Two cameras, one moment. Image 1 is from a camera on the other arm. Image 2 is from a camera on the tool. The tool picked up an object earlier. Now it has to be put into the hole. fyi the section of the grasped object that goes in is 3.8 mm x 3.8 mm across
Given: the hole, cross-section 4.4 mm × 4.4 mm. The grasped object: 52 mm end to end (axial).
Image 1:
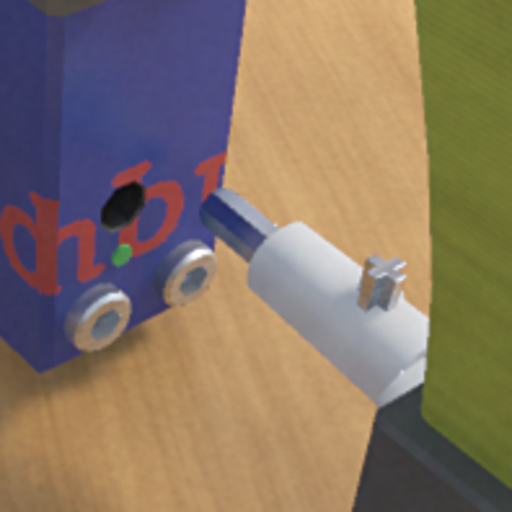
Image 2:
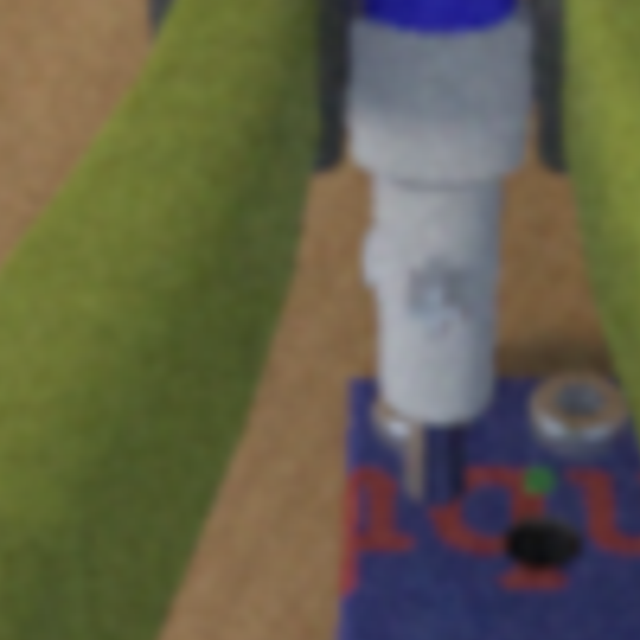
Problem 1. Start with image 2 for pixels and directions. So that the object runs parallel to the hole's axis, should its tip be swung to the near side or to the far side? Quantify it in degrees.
far side, 2°
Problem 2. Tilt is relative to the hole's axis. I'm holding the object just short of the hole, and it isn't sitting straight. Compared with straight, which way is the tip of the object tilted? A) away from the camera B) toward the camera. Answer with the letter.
B
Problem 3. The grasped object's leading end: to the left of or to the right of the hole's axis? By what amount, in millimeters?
left, 6.5 mm
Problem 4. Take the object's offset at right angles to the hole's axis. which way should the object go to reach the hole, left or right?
right
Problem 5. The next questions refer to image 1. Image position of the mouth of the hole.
[123, 207]
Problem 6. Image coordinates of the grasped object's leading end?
[213, 203]
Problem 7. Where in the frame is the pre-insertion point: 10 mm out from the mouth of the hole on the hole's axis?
[200, 270]
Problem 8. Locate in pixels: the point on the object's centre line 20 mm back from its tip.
[381, 343]
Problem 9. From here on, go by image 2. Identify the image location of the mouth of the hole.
[542, 542]
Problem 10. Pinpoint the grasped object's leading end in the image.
[436, 492]
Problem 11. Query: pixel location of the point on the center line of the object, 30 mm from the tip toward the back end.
[439, 72]
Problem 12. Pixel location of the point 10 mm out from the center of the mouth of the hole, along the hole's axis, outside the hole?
[545, 417]
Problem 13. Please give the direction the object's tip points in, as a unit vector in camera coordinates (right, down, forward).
[0.00, 0.91, 0.41]
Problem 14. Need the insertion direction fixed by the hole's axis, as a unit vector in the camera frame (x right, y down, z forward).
[0.01, 0.90, 0.44]
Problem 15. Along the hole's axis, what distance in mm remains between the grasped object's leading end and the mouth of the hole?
4.0 mm
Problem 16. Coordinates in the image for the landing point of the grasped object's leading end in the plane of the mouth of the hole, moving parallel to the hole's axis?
[436, 541]
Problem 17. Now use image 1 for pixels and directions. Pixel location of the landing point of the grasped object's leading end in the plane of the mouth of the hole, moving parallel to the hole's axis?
[182, 179]
